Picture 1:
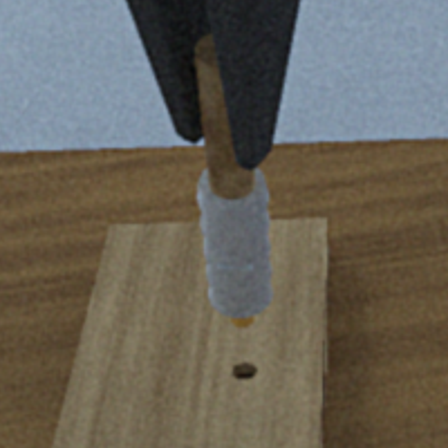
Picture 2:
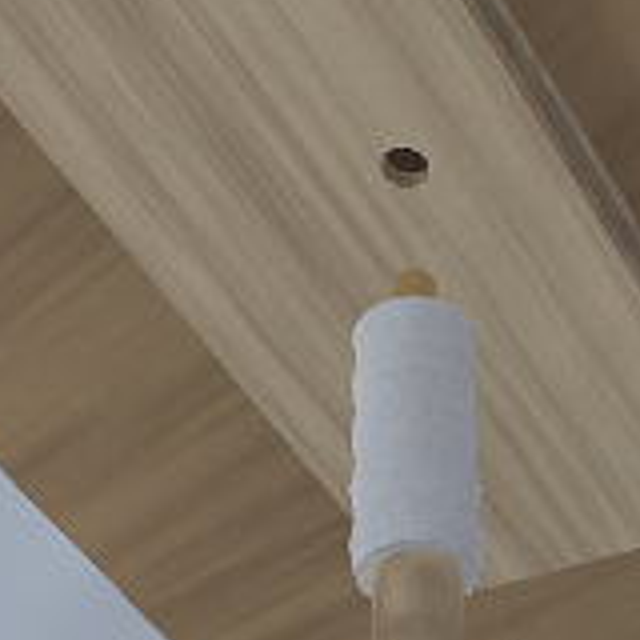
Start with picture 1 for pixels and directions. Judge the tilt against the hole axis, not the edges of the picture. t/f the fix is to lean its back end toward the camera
false
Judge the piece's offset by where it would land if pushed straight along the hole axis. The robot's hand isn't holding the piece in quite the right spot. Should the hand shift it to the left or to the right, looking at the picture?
It should shift it to the left.
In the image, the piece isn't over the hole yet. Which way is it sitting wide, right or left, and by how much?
Right, 0.9 mm
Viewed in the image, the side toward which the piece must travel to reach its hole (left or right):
Left
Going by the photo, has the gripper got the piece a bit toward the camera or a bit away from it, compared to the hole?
A bit toward the camera, 3.0 mm.
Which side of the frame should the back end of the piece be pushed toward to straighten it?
Left
